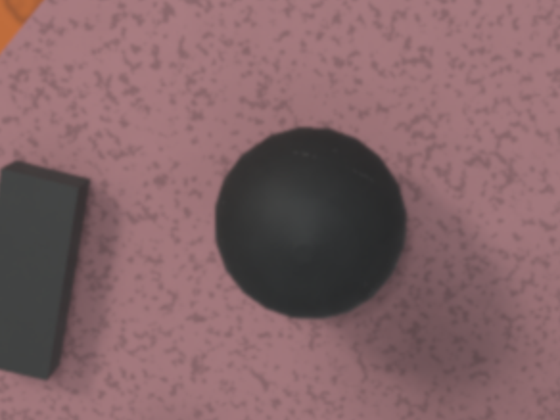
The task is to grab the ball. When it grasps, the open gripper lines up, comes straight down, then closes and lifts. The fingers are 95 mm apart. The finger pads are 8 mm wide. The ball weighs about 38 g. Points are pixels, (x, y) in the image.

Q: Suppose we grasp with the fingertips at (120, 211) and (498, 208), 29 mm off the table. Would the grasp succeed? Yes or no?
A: Yes
